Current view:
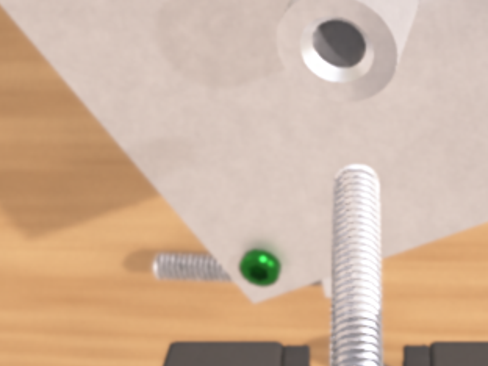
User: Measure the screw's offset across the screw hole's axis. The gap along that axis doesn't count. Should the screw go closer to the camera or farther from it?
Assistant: Closer
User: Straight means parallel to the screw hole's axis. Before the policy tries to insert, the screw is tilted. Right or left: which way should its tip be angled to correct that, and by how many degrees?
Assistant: Right, 12 degrees
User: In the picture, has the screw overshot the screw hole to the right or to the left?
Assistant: It has overshot to the right.
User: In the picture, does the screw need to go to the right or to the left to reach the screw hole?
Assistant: It needs to go to the left.
